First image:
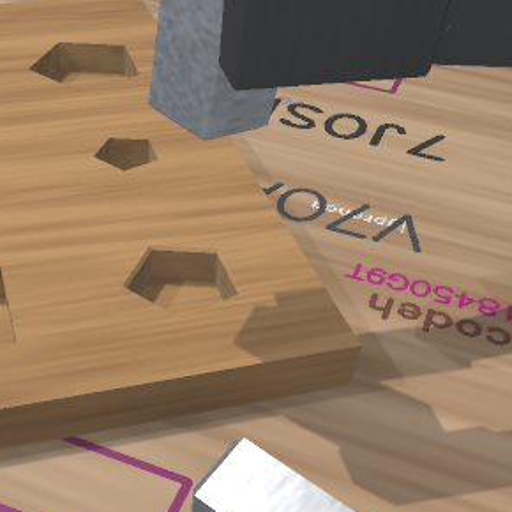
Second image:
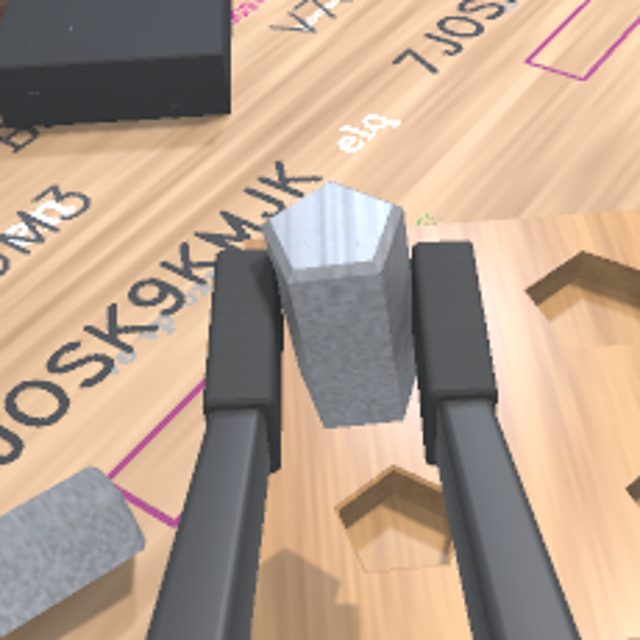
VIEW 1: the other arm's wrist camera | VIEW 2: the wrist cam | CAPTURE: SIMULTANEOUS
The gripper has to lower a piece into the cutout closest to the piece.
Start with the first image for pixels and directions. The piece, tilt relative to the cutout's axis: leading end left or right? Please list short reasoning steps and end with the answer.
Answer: Leading end at (208, 110)
10 mm back along its center line: (219, 48)
If it were straight, that would be at (213, 45)
The difference has a component of 6.8 px right
At about 6.76 px/mm, that's 6.8 / 6.76 = 1.0 mm
Its top leans asin(1.0 / 10) = 6° that way, so its leading end points left
Final answer: left
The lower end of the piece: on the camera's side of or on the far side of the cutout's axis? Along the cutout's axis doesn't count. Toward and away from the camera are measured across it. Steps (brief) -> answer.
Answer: The first image: leading end at (208, 110), cutout at (183, 277)
The second image: leading end at (362, 386), cutout at (400, 520)
Let g be the gap along the axis, d the offset away from the first image's camera, and s the offset to the right in the first image
s ≈ 2.6 mm
In the first image it looks 26.0 mm out along the axis: 0.79 g + 0.61 d - 0.01 s = 26.0
In the second image it looks -5.9 mm across the axis (right is positive): 0.98 d - 0.2 s = -5.9
Solving: g = 37.2 mm, d = -5.5 mm
Final answer: camera's side
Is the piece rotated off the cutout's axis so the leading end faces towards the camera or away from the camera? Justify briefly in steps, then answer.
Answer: If it were straight, the piece would be seen about 63° from end-on
It's seen about 59° from end-on
Its top leans 63 - 59 = 4° towards the camera, so its leading end points away from the camera
Final answer: away
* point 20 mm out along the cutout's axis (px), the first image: (188, 188)
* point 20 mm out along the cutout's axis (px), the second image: (401, 450)
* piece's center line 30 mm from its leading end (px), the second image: (335, 249)
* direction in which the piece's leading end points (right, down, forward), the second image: [0.13, 0.64, 0.76]
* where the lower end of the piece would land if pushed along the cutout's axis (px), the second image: (366, 526)
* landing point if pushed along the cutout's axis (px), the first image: (194, 295)
